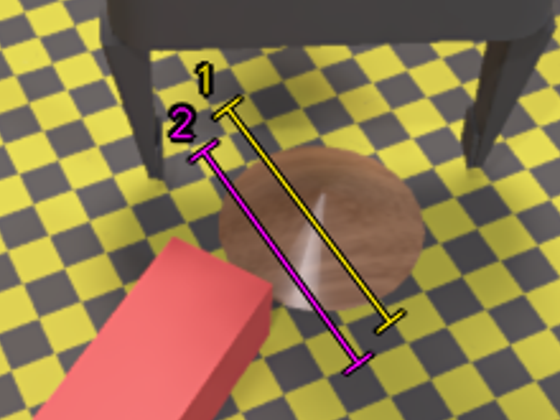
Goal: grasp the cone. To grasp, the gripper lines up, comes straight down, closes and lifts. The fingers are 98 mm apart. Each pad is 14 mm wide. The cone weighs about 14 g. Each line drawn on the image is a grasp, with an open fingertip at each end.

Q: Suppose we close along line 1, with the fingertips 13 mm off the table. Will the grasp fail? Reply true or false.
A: true
